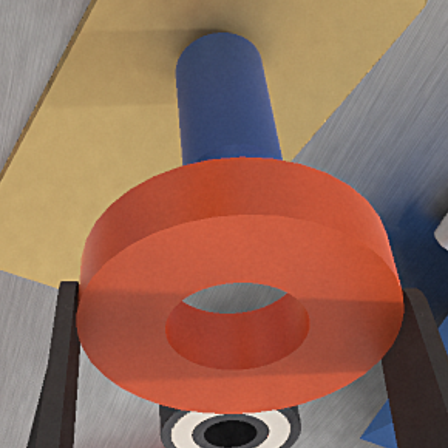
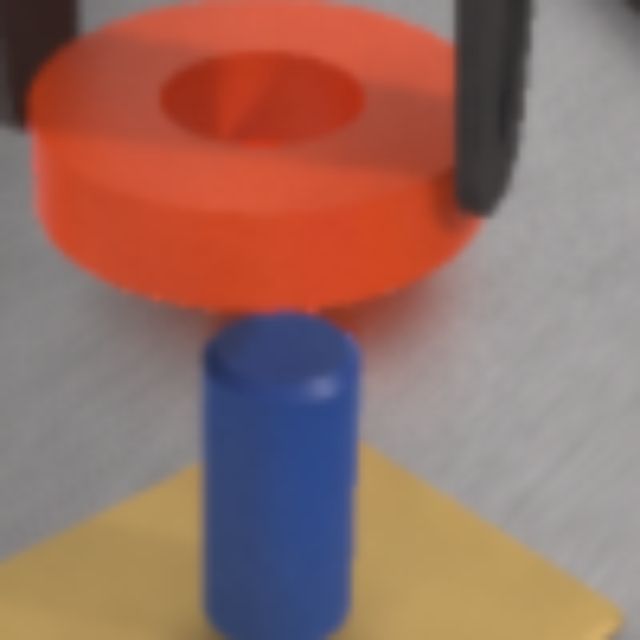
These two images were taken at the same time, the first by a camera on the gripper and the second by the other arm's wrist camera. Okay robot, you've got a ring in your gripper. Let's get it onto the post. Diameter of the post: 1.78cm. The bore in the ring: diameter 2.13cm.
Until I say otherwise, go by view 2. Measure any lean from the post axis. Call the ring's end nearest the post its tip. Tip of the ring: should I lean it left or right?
Left.

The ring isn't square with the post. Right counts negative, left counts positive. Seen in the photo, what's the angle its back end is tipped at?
2°

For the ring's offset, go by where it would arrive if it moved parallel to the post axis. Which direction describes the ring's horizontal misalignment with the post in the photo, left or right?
Left

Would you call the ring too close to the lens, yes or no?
No

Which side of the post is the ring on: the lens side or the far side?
the far side
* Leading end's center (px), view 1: [232, 271]
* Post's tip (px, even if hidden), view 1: [235, 189]
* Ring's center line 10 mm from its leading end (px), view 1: [236, 322]
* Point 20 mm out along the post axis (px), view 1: [248, 275]
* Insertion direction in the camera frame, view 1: [0.00, -0.73, 0.68]
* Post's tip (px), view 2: [282, 346]
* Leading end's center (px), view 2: [264, 192]
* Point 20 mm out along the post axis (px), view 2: [286, 188]
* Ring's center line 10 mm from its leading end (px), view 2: [262, 108]
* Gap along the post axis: 19.0 mm
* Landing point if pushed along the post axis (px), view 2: [261, 342]
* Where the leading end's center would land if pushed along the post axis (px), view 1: [221, 190]
